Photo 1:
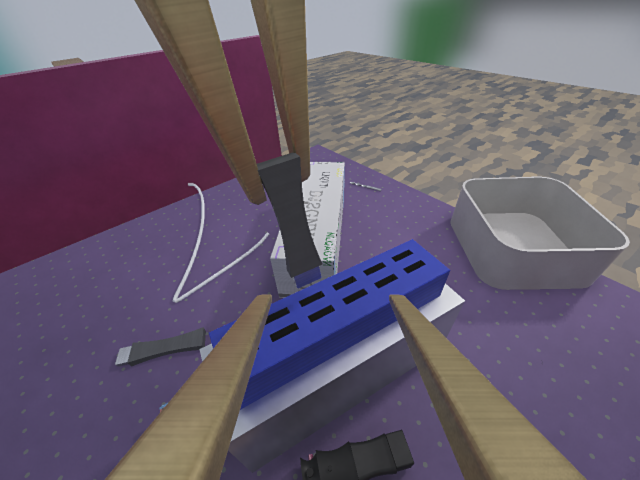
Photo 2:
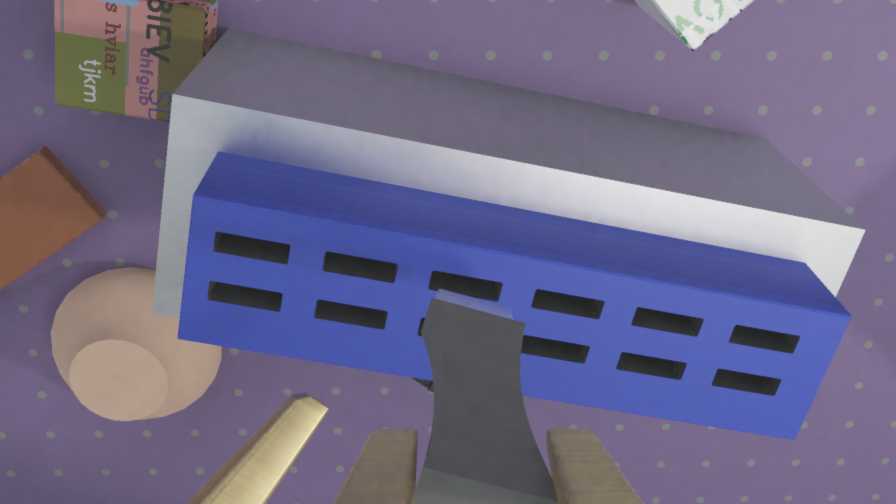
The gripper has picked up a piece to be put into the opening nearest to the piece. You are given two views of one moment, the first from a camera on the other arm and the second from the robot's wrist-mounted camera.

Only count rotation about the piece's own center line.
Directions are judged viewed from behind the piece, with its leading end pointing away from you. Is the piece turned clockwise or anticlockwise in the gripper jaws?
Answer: clockwise
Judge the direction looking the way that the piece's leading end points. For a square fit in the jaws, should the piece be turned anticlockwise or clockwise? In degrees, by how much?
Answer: 16° anticlockwise
